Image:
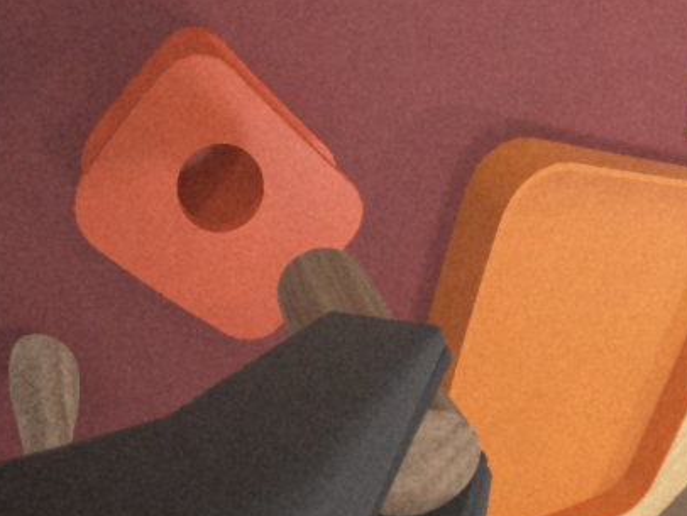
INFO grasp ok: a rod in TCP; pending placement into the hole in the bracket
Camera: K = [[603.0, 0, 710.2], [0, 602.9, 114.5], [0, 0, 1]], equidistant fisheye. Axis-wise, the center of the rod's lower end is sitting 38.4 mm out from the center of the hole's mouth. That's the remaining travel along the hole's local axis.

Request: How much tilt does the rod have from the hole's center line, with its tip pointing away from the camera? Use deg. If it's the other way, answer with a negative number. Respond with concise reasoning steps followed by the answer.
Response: If it were straight, the rod would be seen about 38° from end-on
It's seen about 31° from end-on
Its tail end leans 38 - 31 = 7° towards the camera, so its tip points away from the camera
Answer: 7
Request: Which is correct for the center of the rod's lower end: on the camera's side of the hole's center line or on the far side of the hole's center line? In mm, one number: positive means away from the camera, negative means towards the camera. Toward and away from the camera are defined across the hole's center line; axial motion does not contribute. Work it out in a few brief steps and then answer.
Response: Tip at (323, 292), hole at (220, 189)
Gap along the axis ≈ 38.4 mm
Pushed straight in, it lands at (274, 195)
Its miss has a component of 26.0 px away from the camera
Scale that way ≈ 4.17 px/mm
Offset = 26.0 / 4.17 = 6.2 mm
Answer: 6.2
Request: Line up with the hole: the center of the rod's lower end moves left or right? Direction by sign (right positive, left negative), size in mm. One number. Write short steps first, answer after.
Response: Tip at (323, 292), hole at (220, 189)
Gap along the axis ≈ 38.4 mm
Pushed straight in, it lands at (274, 195)
Its miss has a component of 48.7 px right
Scale that way ≈ 4.28 px/mm
Offset = 48.7 / 4.28 = 11.4 mm
Answer: -11.4
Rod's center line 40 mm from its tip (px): (403, 444)
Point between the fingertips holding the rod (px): (415, 399)
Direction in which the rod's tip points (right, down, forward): [-0.72, -0.23, 0.65]
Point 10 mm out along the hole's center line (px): (227, 211)
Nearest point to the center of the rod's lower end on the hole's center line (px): (253, 291)
